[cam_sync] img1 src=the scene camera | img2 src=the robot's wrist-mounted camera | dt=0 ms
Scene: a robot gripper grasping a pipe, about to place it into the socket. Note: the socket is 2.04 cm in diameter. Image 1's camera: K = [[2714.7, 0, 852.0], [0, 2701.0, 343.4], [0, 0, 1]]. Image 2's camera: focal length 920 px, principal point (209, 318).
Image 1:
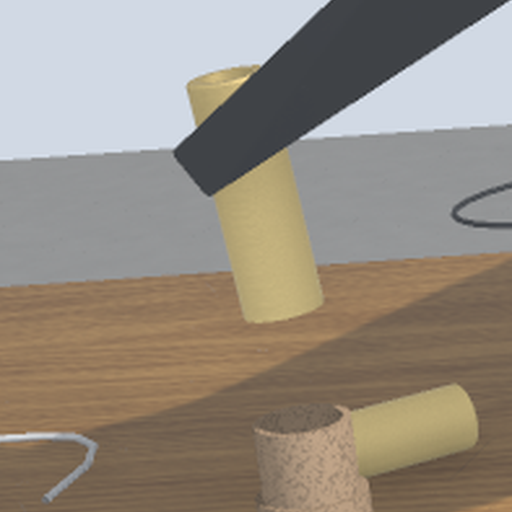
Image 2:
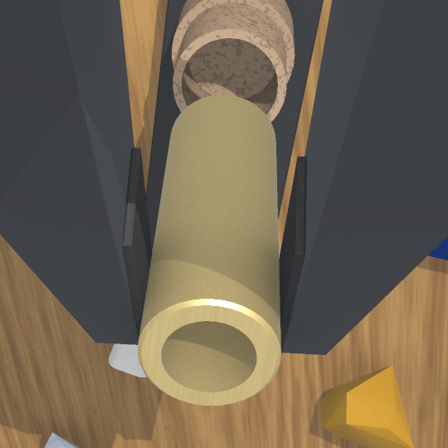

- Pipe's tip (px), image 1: (284, 309)
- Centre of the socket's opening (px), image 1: (301, 419)
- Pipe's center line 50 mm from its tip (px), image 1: (235, 112)
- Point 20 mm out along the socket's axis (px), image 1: (290, 343)
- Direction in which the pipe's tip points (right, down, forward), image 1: [0.17, 0.94, 0.30]
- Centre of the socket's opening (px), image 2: (229, 86)
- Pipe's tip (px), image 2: (223, 143)
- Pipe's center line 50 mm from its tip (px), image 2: (211, 314)
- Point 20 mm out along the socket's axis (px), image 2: (225, 123)
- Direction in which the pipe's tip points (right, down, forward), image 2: [0.04, -0.64, 0.77]
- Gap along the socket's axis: 29 mm
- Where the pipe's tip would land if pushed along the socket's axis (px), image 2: (229, 87)
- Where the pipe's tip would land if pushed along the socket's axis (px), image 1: (300, 419)
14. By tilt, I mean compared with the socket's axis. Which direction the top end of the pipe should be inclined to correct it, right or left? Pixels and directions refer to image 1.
It should be inclined to the right.
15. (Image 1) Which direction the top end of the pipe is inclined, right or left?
It is inclined to the left.
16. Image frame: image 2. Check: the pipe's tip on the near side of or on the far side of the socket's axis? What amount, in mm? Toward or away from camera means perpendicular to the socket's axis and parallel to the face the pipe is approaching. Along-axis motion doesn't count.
0 mm
